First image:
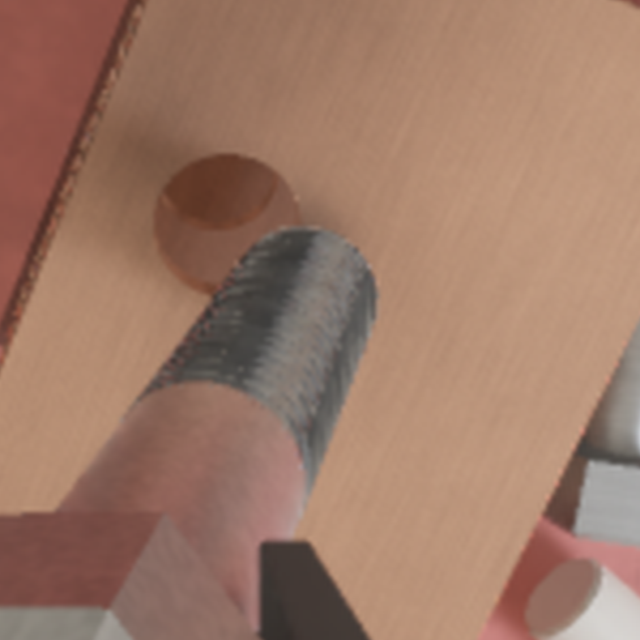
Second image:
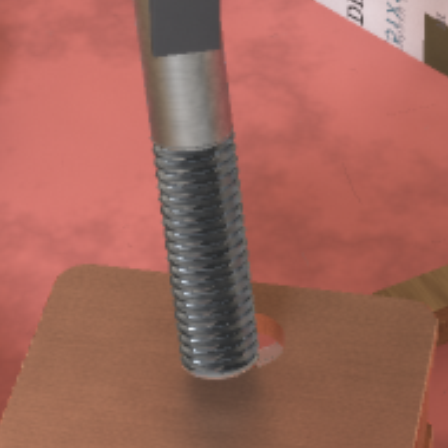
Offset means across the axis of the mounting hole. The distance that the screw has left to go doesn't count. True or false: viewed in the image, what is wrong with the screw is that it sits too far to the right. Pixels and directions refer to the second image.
False

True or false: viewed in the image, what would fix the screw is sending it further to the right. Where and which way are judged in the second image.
True

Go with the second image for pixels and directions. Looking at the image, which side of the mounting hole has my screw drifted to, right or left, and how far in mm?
Left, 6.4 mm

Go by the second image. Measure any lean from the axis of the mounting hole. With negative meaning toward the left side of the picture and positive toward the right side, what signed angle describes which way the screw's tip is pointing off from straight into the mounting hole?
+4°

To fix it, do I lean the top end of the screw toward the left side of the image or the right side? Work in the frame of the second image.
Right side

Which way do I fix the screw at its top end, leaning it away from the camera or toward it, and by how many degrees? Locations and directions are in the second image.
Toward the camera, 13°

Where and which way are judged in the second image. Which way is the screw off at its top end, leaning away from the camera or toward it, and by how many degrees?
Away from the camera, 13°

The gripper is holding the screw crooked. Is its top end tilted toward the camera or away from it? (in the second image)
away

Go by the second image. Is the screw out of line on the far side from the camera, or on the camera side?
On the camera side, 11.6 mm.

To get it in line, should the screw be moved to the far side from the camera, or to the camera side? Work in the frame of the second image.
To the far side from the camera, 11.6 mm.
